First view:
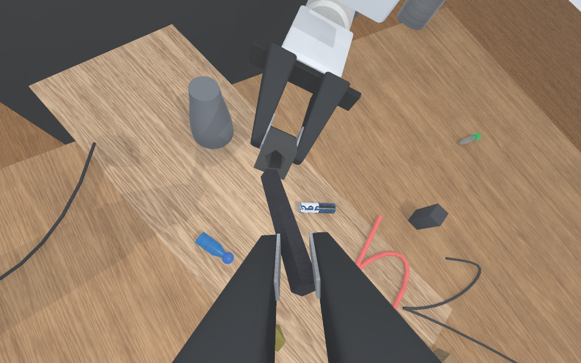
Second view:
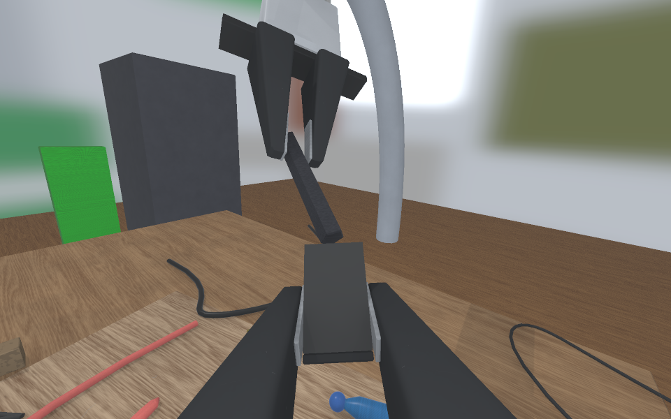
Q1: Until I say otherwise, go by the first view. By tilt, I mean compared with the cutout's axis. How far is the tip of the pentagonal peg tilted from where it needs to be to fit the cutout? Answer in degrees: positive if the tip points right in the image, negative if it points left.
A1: -19°
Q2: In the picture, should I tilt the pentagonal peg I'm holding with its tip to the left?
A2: No
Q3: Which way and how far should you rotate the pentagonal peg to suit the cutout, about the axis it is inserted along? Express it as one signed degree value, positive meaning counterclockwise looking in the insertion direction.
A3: -27°
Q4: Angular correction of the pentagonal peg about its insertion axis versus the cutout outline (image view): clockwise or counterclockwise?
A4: clockwise
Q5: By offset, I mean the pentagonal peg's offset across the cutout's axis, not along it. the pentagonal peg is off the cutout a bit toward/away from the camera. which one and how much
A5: away, 7 mm
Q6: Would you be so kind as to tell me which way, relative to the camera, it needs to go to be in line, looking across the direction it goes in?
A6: Toward the camera
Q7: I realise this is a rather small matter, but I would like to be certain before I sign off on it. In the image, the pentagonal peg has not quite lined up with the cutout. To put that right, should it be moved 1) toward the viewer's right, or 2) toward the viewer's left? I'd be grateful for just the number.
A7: 1
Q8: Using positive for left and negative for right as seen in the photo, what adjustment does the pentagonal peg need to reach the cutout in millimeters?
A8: -1 mm
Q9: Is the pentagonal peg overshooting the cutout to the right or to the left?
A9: left
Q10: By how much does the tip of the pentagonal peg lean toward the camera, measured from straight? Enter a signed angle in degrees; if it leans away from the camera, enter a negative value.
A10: 10°
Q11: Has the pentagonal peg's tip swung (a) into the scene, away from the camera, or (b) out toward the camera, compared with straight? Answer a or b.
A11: b
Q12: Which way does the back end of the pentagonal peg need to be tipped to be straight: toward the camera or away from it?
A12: The back end needs to be tipped toward the camera.
